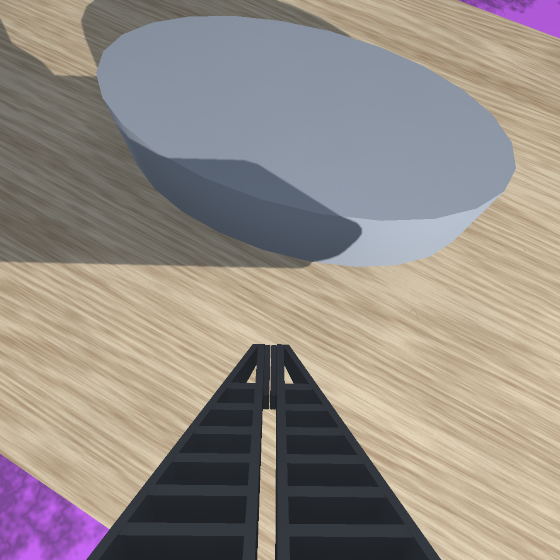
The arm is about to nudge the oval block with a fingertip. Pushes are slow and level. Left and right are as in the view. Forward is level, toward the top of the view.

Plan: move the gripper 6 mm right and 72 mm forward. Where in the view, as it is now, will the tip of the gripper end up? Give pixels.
[287, 155]

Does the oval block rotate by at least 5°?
No

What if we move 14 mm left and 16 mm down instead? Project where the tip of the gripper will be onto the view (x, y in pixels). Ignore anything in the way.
[229, 359]

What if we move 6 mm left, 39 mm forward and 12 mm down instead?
[256, 251]

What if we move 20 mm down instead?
[270, 361]
